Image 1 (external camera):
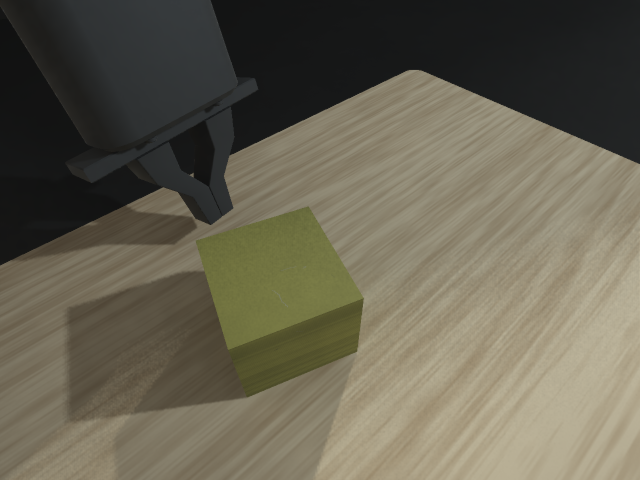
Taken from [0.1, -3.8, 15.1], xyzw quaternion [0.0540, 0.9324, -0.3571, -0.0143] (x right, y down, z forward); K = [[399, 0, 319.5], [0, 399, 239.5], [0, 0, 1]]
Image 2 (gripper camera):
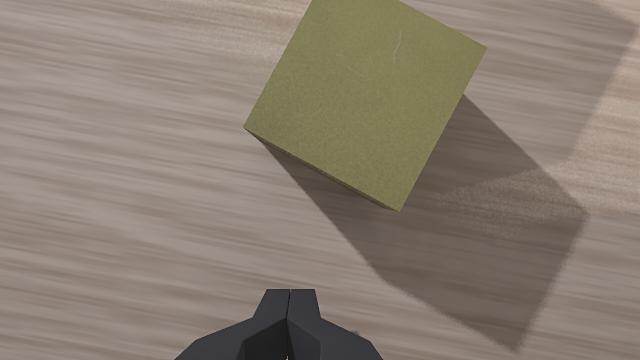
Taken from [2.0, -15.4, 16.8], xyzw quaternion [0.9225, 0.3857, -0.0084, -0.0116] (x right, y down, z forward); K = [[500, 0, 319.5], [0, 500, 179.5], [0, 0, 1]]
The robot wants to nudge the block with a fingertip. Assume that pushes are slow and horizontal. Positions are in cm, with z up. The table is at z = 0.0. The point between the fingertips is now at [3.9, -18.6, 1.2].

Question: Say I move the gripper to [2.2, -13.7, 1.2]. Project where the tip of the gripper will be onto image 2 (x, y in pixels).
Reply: [366, 158]

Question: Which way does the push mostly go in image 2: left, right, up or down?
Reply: up

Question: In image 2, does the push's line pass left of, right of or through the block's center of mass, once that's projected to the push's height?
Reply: Right of it

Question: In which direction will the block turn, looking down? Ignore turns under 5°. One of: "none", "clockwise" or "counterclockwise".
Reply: counterclockwise

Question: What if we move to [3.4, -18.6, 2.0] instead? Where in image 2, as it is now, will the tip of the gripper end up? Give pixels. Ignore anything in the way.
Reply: [278, 303]

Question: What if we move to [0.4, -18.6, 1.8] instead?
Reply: [208, 230]
